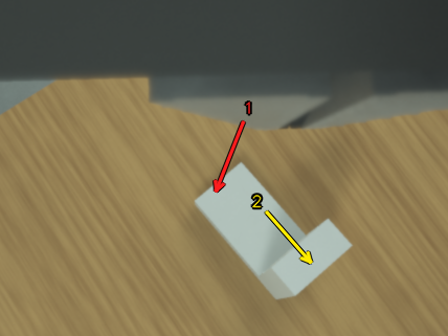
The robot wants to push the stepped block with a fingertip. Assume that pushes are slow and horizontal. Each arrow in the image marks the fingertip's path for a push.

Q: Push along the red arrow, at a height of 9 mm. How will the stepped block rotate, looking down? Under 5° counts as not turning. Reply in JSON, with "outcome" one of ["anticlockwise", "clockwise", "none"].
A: {"outcome": "anticlockwise"}
